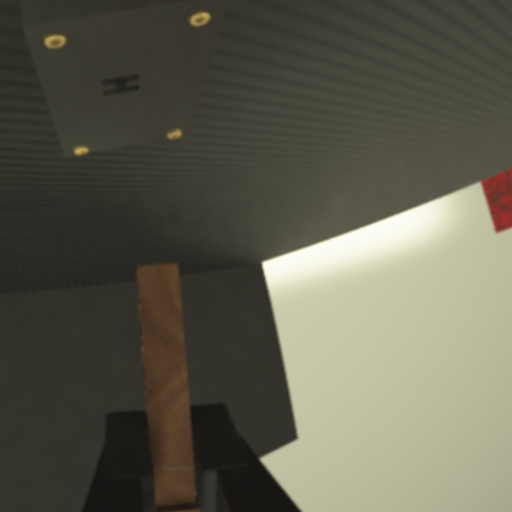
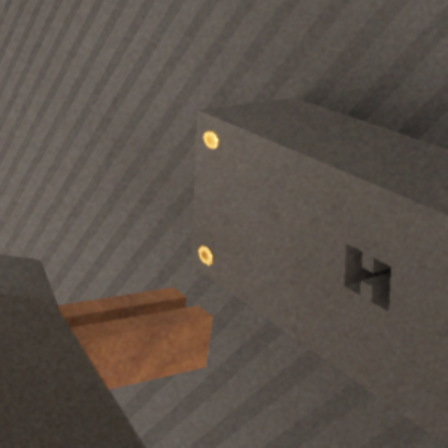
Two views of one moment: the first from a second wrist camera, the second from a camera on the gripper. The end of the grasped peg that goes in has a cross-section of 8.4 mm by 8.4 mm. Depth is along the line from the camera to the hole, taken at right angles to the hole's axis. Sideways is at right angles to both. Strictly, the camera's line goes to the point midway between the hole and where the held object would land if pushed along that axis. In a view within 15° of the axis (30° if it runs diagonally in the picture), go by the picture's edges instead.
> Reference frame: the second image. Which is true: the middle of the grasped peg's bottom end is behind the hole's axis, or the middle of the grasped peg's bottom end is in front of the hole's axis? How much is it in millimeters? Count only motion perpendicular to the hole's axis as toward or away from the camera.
0.0 mm
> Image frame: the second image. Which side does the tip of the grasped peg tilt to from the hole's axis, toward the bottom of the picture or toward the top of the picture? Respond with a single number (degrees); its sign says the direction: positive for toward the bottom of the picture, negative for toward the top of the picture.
3
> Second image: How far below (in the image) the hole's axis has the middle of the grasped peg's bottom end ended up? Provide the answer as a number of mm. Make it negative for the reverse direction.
-0.1
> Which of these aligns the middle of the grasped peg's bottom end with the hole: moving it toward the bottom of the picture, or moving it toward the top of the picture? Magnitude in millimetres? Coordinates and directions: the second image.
Down, 0.1 mm
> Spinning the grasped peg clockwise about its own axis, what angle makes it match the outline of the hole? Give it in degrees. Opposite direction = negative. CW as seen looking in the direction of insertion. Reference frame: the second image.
0
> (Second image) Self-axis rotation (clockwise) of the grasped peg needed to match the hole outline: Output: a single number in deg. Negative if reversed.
0
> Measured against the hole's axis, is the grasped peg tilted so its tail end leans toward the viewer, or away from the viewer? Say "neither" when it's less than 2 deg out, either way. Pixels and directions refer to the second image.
Toward
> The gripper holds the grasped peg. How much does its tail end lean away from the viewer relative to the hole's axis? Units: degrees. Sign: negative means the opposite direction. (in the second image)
-7
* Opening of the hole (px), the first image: (121, 85)
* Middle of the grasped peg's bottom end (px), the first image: (156, 267)
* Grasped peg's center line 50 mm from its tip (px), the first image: (172, 495)
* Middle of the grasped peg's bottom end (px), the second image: (190, 325)
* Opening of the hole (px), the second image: (366, 276)
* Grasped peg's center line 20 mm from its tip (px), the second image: (98, 343)
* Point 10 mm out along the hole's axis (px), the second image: (330, 286)
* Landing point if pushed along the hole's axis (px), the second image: (366, 276)
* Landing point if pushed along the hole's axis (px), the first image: (120, 85)
